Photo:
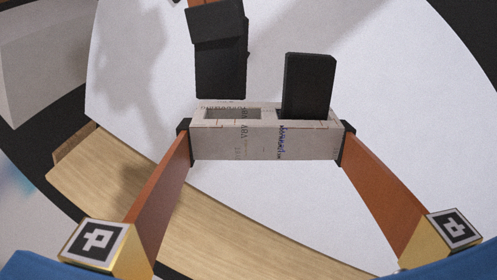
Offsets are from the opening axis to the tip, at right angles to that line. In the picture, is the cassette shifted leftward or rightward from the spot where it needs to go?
It's shifted leftward.

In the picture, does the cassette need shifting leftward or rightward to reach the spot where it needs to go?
It needs shifting rightward.

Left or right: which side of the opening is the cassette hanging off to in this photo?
left

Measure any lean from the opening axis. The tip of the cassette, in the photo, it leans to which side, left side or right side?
left

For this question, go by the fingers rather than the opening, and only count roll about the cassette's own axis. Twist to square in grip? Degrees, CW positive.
+5°

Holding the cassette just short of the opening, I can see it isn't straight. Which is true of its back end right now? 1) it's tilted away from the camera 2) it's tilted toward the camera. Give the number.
1
